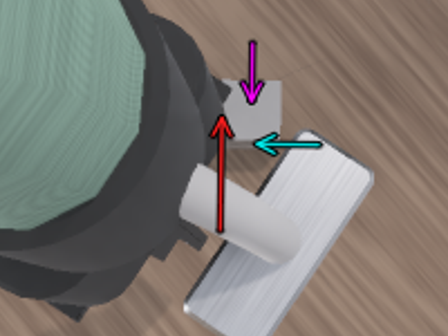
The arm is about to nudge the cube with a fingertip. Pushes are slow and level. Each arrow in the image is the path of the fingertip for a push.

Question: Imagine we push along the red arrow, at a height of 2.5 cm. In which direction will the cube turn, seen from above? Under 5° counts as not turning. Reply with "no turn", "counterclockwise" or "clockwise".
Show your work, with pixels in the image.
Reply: The push goes from [220, 230] to [222, 117].
In the image, it goes mostly up.
The center of mass is at [251, 115]. Projected to the push's height, it's at [250, 111].
The push's line passes left of the center of mass.
Pushing up, left of the center of mass, turns it clockwise.
Answer: clockwise
